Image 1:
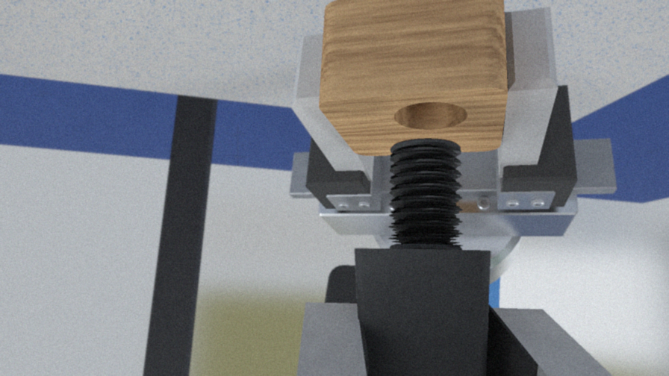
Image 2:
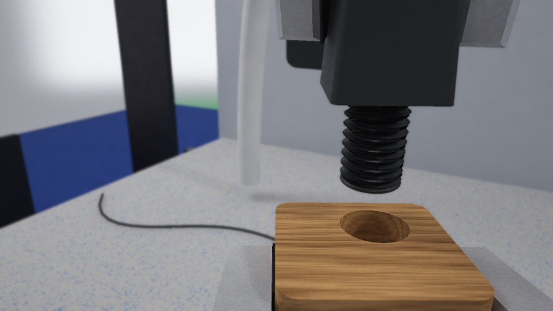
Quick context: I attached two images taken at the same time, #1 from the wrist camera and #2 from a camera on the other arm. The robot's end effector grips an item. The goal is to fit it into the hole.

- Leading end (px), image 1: (424, 147)
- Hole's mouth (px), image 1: (430, 116)
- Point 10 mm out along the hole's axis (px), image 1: (430, 156)
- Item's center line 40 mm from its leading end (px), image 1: (425, 333)
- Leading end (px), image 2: (369, 181)
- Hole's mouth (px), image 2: (374, 225)
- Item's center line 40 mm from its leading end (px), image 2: (387, 17)
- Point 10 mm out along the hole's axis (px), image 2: (377, 188)
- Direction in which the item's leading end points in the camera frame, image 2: [-0.01, 0.93, 0.37]
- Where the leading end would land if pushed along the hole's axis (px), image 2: (366, 214)
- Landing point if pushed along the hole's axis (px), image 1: (425, 107)
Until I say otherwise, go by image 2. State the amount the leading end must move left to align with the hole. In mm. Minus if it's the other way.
-2.1
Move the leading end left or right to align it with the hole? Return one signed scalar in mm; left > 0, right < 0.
-2.1
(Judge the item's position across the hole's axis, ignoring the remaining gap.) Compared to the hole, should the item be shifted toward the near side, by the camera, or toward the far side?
Toward the near side, 5.6 mm.
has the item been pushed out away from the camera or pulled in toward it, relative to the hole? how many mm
pushed out away from the camera, 5.6 mm
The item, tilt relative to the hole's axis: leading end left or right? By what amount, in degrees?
Left, 1°
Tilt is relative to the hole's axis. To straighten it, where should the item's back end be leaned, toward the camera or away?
It should be leaned away from the camera.
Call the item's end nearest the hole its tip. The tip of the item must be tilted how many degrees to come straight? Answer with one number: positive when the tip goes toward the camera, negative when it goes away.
+4°
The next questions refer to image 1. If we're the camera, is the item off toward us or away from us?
toward us
